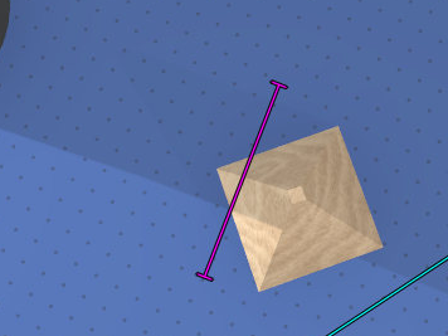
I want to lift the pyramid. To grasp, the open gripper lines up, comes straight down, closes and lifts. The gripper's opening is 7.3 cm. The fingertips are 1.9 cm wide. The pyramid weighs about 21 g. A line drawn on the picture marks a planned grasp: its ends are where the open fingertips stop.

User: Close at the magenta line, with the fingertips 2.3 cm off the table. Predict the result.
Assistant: It slips out of the fingers as they lift.
